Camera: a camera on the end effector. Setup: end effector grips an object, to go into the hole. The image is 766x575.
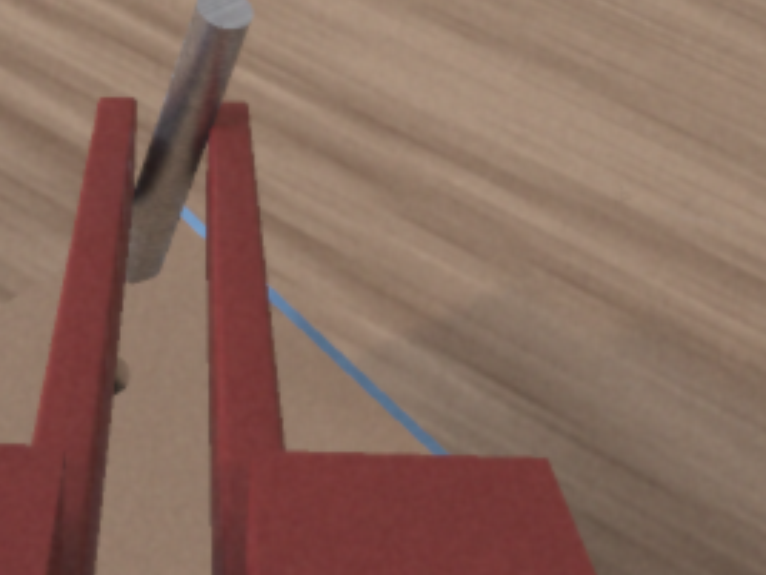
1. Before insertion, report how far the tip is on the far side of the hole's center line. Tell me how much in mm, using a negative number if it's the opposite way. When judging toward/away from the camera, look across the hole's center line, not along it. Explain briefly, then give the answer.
Tip at (131, 278), hole at (105, 375)
Gap along the axis ≈ 13.4 mm
Pushed straight in, it lands at (129, 364)
Its miss has a component of 10.2 px further from the camera
Scale that way ≈ 8.69 px/mm
Offset = 10.2 / 8.69 = 1.2 mm
Answer: +1.2
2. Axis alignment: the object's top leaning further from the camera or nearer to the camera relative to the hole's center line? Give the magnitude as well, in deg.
1° nearer
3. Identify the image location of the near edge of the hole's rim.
(104, 396)
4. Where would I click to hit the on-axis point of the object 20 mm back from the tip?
(180, 136)
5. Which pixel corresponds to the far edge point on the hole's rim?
(105, 353)
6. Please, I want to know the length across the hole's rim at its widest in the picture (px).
52
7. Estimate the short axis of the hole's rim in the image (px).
43
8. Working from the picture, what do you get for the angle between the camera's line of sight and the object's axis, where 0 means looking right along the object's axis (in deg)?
39
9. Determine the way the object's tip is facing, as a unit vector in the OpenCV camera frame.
[-0.26, 0.73, 0.63]
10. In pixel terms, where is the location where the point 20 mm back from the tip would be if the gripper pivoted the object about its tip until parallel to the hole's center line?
(134, 130)
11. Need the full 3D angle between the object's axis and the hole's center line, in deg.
11
